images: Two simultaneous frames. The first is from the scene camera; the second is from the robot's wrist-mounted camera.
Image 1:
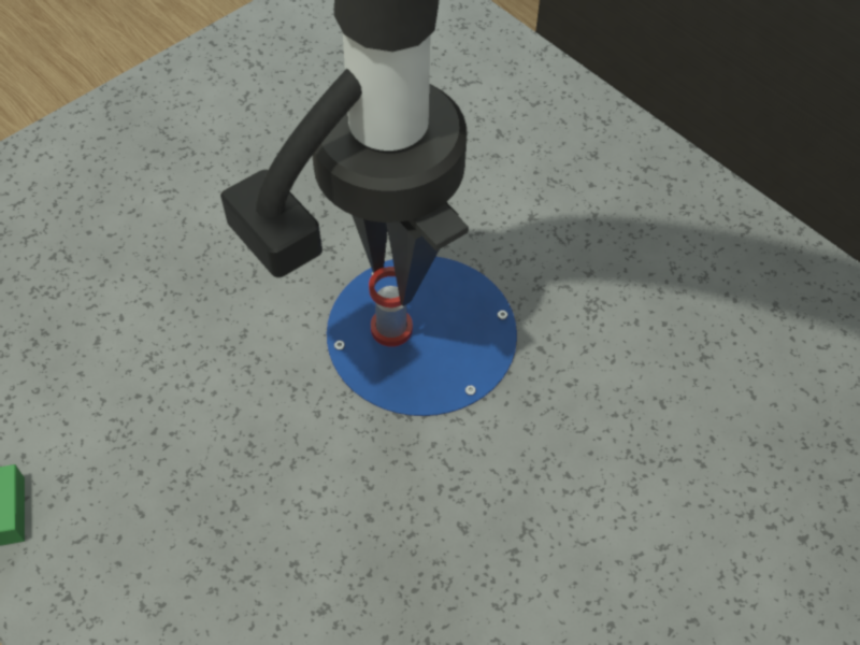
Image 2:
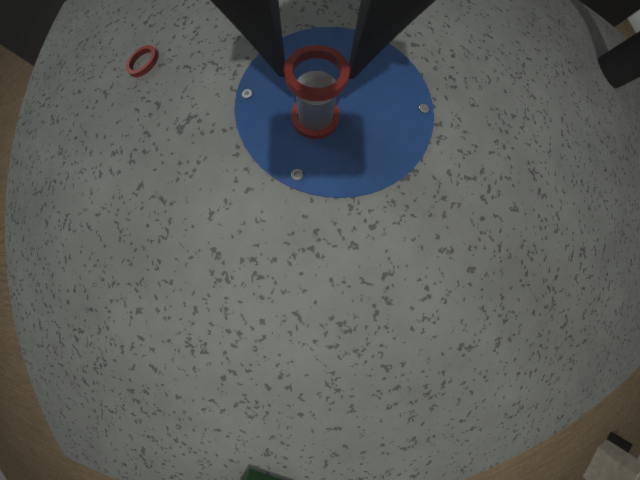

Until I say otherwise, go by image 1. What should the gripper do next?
It's lined up and straight, so push it straight on.
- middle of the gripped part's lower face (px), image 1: [390, 290]
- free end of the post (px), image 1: [390, 298]
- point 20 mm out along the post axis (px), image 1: [390, 280]
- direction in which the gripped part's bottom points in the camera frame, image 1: [-0.02, 0.55, 0.83]
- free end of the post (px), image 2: [316, 87]
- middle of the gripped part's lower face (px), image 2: [316, 75]
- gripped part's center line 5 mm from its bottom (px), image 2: [316, 69]
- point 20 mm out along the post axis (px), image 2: [317, 61]
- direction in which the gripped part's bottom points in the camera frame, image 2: [-0.03, 0.01, 1.00]
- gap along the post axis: 10 mm
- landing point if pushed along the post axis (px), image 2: [316, 87]
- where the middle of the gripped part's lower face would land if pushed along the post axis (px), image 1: [391, 298]
